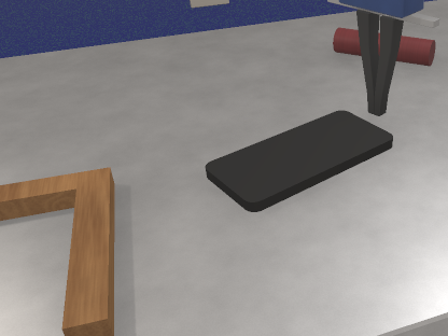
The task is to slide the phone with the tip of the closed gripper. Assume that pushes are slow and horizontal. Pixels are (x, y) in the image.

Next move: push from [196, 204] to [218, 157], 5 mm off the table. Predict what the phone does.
It slides, and turns clockwise by about 20° (seen from above).
